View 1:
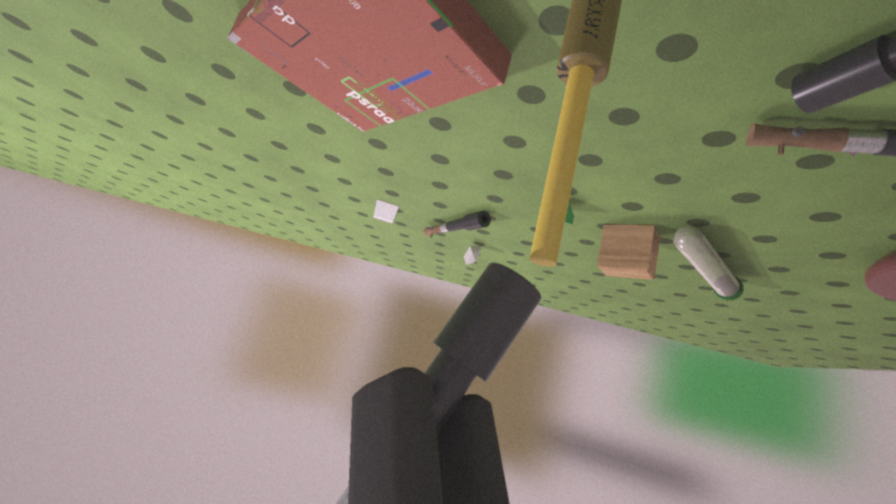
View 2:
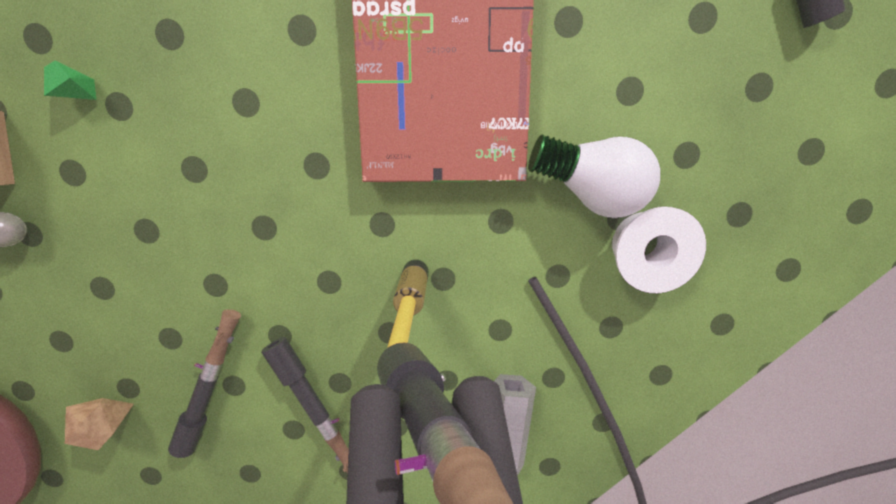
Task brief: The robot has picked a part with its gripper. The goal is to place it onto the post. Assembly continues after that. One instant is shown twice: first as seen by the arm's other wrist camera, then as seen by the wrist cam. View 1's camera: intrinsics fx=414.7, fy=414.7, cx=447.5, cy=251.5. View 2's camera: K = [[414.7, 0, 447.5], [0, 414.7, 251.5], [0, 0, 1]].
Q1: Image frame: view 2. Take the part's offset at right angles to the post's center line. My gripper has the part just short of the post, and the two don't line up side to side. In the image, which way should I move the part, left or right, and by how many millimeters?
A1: Left, 2.6 mm

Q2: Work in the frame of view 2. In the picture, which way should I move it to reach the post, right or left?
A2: left

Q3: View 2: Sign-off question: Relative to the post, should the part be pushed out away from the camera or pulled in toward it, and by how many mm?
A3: Out away from the camera, 4.3 mm

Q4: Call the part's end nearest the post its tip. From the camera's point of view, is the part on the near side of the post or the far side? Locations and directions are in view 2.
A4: The near side.

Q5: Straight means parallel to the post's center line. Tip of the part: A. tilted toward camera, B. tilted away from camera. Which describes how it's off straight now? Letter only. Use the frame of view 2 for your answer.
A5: B

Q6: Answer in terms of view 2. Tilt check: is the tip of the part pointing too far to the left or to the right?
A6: left

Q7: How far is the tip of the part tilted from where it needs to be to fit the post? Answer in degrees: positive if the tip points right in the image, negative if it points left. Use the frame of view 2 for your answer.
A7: -10°

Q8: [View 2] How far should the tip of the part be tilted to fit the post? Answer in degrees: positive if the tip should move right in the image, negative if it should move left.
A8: +10°
